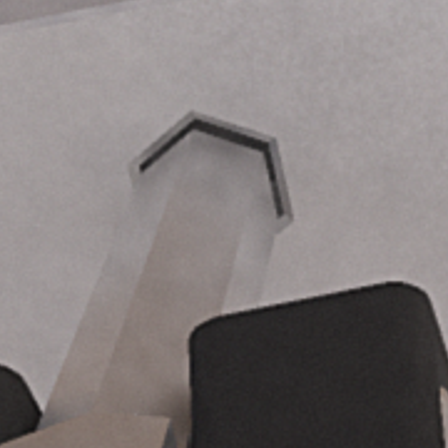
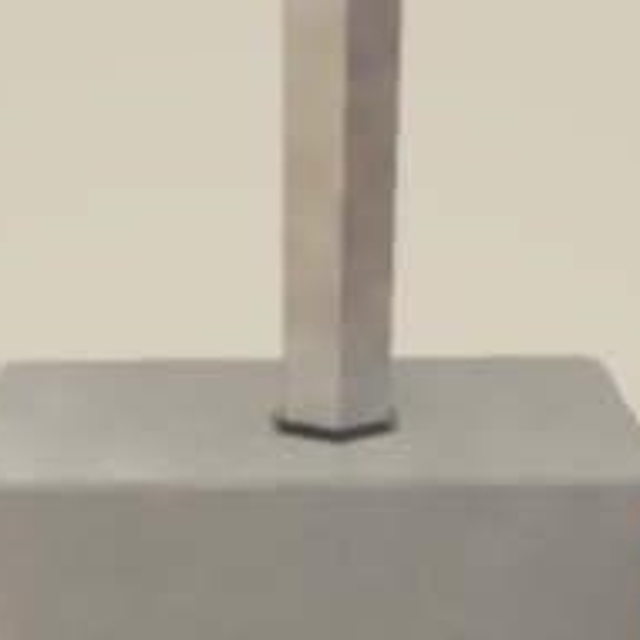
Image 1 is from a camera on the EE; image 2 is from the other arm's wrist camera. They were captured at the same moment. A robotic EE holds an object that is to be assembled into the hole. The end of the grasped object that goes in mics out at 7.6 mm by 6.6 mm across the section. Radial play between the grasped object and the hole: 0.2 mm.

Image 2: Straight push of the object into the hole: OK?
Yes. It's lined up and straight, so push it straight in.
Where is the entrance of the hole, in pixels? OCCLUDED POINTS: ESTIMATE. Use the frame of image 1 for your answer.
[210, 193]
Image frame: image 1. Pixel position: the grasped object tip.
[210, 194]
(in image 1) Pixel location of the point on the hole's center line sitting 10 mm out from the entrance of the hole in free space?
[190, 259]
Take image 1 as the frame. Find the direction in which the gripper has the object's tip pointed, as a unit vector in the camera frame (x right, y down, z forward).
[0.11, -0.33, 0.94]
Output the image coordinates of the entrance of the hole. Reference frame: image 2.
[334, 419]
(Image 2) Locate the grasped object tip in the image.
[334, 416]
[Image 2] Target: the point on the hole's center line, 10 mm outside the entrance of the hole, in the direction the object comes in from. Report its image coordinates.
[336, 262]
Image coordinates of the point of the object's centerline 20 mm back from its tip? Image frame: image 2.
[340, 88]
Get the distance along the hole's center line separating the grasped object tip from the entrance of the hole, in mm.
0.2 mm
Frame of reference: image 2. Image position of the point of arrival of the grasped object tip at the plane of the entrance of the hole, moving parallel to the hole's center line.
[334, 419]
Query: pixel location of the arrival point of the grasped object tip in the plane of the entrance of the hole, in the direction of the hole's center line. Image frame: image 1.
[210, 193]
